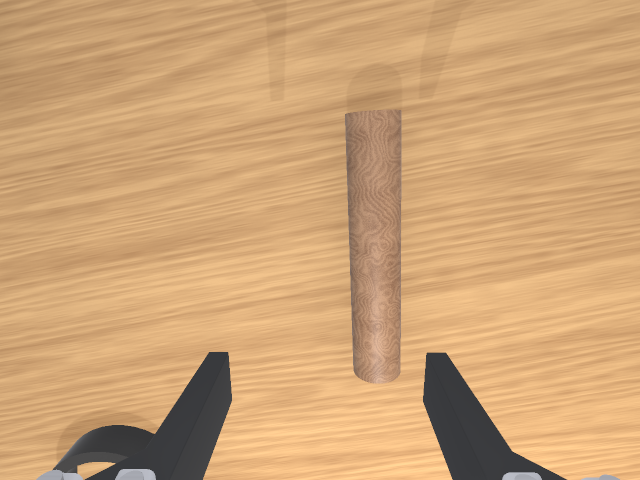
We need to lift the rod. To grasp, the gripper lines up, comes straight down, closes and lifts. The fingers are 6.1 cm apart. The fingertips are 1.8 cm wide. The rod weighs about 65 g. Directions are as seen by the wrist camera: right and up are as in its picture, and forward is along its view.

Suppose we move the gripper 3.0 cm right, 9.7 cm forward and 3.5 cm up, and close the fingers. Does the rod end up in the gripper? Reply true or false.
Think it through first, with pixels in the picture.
Open fingertips: (322, 254) and (427, 254)
Their height above the table: 1.7 cm
Way in: clear.
The fingers overlap it by 1.2 cm from their tips.
Width at the pads: 2.9 cm
Once gripped, the pads press on it about 10° from head-on.
Weight: about 65 g
Center of mass: (374, 252), 0.0 cm horizontally from the middle of where it's gripped
The pads can hold that.
Answer: true

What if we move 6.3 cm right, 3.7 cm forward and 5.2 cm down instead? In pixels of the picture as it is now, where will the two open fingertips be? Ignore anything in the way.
(403, 467) and (551, 469)

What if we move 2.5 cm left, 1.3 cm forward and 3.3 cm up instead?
(170, 268) and (343, 267)

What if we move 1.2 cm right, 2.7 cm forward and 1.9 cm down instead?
(278, 400) and (435, 400)

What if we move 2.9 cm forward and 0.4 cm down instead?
(248, 360) and (403, 360)
